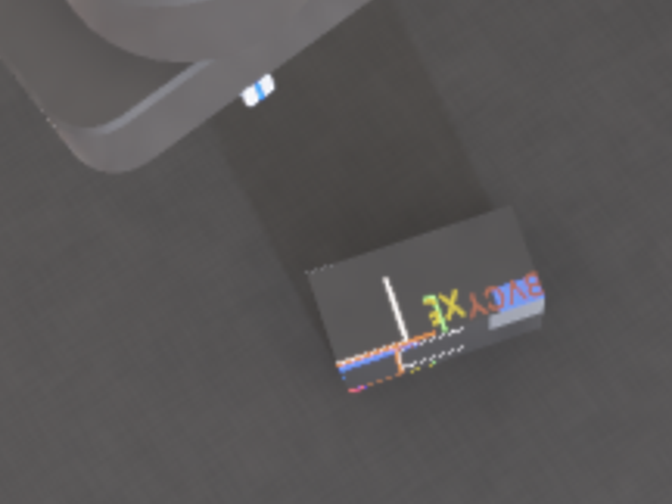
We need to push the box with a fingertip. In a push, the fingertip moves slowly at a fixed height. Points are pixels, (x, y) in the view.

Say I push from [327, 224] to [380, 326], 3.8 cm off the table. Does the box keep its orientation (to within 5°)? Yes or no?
No
